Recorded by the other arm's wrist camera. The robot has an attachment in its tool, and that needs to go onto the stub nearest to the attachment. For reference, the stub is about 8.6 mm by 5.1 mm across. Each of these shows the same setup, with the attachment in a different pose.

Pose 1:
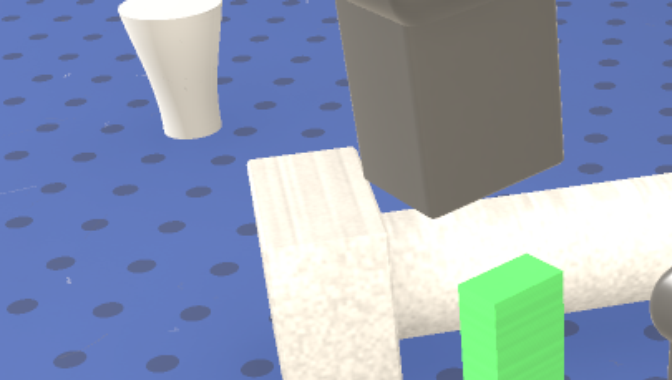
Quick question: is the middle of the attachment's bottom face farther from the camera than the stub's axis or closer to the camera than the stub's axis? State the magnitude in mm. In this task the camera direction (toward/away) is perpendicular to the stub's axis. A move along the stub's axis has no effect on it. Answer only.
3 mm closer

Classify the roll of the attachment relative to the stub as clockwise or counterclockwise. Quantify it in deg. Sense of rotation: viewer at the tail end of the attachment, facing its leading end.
4° clockwise

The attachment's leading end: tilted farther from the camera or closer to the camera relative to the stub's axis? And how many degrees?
3° farther

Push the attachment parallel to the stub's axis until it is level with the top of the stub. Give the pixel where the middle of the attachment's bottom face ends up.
[470, 296]

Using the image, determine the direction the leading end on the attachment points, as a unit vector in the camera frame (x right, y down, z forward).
[0.08, 0.79, 0.61]

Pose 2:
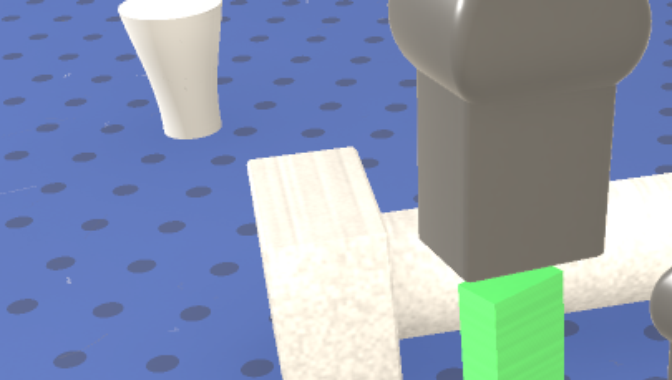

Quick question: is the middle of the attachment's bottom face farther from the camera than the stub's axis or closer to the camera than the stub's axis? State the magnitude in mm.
0 mm

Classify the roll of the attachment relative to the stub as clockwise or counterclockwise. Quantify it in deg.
15° clockwise

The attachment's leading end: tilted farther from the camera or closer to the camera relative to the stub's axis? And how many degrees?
3° closer

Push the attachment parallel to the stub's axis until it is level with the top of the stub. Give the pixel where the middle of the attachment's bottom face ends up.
[511, 277]

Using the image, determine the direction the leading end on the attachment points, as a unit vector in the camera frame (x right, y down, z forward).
[-0.02, 0.85, 0.52]
